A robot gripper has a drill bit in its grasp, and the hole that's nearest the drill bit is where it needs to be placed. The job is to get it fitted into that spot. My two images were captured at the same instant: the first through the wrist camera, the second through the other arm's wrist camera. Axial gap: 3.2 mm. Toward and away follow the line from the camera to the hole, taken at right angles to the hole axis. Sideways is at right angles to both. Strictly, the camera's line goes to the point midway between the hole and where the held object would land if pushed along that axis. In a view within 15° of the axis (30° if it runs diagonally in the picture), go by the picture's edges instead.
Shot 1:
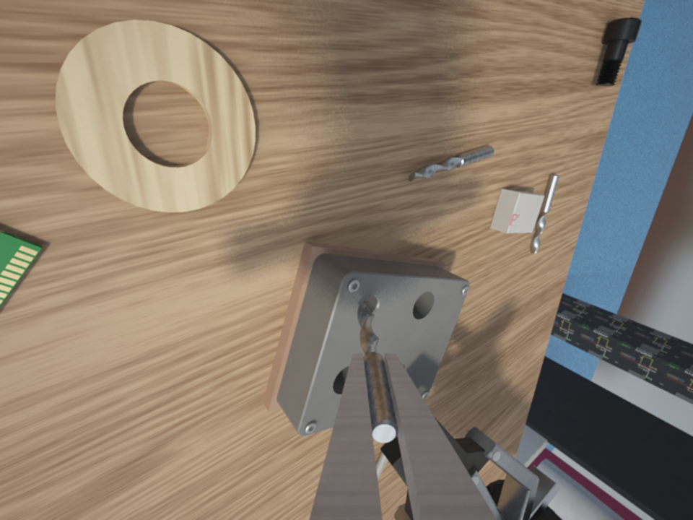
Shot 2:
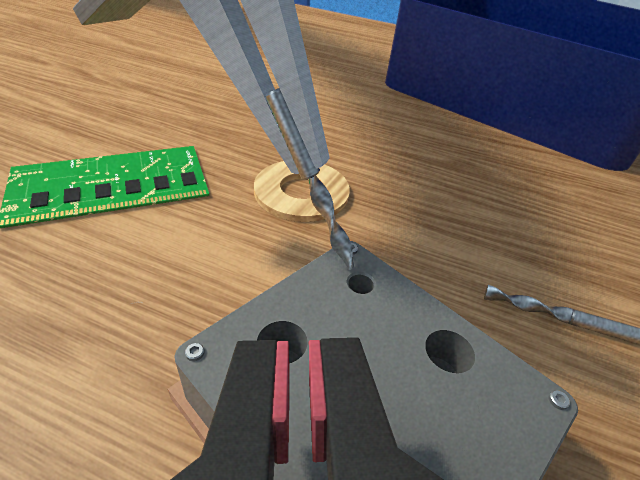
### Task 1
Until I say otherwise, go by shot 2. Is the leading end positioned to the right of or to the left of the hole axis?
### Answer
left
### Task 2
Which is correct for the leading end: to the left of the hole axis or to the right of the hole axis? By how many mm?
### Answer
5.0 mm left
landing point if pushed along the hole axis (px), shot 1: x=359, y=305
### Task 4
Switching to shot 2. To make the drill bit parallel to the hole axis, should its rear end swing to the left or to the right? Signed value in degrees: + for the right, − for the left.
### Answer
+31
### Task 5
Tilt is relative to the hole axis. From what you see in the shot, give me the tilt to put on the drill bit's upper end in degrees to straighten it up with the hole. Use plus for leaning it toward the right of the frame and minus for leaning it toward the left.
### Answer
31°
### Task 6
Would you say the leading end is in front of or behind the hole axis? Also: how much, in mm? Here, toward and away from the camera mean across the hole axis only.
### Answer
3.9 mm behind
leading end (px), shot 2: x=350, y=265
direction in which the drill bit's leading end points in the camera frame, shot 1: [-0.02, -0.32, 0.95]
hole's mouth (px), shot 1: x=370, y=306
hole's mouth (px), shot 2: x=361, y=282
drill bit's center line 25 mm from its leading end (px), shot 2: x=322, y=201
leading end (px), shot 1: x=364, y=308
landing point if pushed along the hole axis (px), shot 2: x=349, y=271
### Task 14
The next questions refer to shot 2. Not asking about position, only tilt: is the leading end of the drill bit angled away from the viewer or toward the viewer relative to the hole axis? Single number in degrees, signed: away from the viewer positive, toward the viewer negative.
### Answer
-16
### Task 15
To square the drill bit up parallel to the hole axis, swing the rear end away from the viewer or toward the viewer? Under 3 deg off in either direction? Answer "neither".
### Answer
toward
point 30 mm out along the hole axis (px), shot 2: x=376, y=215
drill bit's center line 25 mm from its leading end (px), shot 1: x=370, y=342
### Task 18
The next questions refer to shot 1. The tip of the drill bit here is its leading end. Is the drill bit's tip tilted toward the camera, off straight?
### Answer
No.
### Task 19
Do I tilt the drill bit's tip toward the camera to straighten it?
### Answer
Yes.
